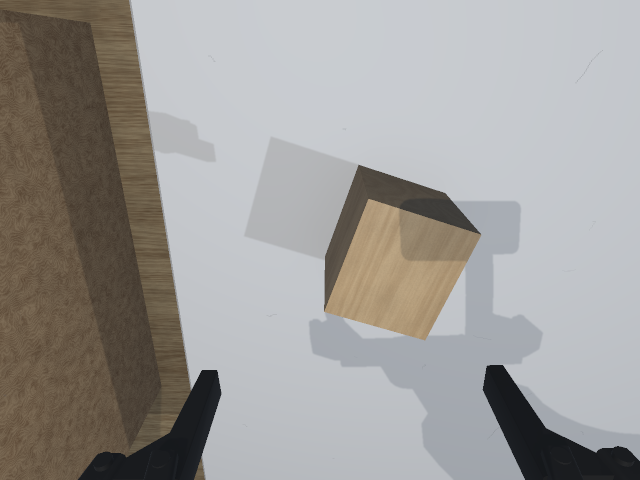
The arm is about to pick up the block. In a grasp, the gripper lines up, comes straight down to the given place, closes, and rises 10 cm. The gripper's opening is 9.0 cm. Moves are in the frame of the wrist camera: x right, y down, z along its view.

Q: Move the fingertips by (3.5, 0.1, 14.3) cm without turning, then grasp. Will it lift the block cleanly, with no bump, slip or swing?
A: No

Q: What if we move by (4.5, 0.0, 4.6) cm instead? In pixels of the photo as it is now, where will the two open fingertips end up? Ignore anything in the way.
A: (343, 347) and (544, 343)

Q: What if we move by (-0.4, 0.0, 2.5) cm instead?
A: (223, 359) and (447, 355)

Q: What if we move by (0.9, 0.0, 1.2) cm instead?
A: (250, 370) and (494, 366)

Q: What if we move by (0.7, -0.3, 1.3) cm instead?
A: (245, 363) and (488, 359)
